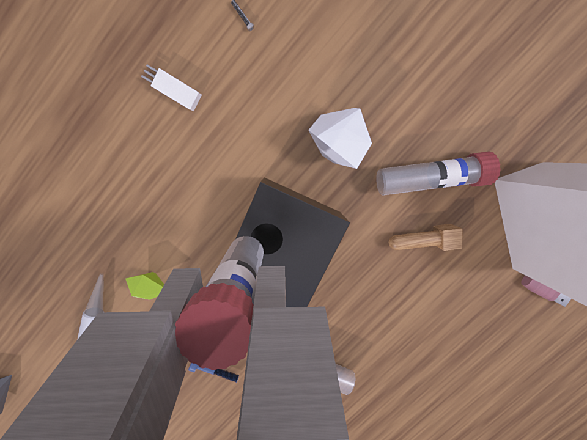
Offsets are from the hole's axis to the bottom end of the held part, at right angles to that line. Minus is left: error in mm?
-8.5 mm
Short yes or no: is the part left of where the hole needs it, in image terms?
Yes
